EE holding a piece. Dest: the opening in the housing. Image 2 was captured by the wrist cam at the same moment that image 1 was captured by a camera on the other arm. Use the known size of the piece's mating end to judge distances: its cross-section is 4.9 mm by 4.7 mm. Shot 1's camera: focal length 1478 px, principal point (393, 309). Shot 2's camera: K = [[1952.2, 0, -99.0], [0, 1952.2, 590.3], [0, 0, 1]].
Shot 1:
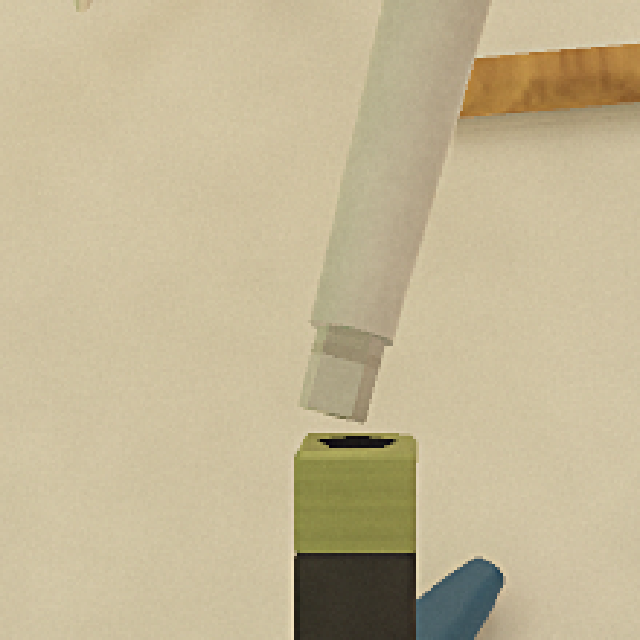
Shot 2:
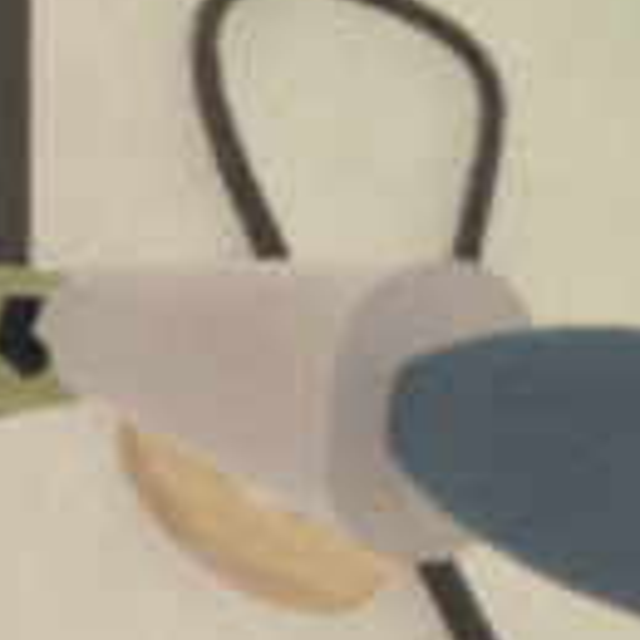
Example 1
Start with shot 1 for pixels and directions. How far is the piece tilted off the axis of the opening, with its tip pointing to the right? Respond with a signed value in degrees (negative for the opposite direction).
-14
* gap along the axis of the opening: 2 mm
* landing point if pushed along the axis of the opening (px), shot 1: (330, 443)
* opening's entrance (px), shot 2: (28, 334)
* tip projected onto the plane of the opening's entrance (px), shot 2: (54, 326)
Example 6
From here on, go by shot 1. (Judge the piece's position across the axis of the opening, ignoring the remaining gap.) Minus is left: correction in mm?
2 mm
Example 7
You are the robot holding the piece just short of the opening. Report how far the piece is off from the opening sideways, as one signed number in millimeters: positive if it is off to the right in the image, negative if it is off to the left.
-2 mm
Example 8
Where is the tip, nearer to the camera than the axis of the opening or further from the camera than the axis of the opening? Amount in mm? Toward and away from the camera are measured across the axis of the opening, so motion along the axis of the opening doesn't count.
1 mm nearer
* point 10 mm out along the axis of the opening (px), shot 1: (358, 300)
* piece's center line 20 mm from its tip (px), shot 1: (400, 142)
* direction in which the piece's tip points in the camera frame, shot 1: [-0.24, 0.96, -0.13]
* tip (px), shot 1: (330, 414)
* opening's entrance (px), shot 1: (357, 442)
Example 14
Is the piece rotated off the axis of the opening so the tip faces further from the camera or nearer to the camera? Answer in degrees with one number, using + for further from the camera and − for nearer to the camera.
-11
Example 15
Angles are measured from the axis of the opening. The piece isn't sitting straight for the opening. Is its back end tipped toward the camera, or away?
Away
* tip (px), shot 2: (70, 322)
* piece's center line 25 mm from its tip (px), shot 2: (211, 357)
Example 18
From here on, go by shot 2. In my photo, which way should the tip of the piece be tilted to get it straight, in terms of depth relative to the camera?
Toward the camera
